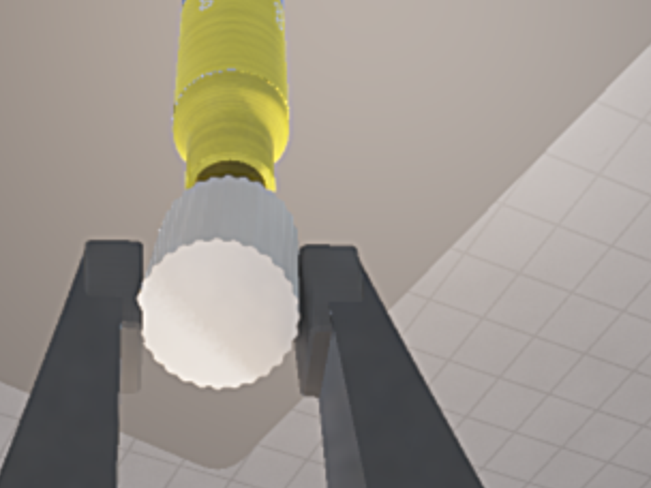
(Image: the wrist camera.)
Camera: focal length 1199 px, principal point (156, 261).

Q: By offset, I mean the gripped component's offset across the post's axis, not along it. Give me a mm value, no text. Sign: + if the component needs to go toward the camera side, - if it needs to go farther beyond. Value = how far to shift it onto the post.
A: 1.3
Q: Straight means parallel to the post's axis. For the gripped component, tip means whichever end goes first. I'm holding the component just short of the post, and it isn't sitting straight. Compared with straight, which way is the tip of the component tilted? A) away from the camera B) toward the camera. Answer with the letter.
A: A
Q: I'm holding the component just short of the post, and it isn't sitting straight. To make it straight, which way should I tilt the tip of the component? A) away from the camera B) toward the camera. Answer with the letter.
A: B
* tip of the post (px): (229, 189)
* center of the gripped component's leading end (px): (228, 242)
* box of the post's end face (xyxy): [185, 153, 274, 224]
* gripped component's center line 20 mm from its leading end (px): (219, 301)
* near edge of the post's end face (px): (230, 153)
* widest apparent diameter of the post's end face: 90 px
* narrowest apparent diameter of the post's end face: 71 px
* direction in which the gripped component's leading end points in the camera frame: [0.11, -0.35, 0.93]
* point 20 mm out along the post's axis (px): (228, 289)
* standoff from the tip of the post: 9.6 mm
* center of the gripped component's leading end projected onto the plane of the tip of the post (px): (229, 197)
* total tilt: 21°
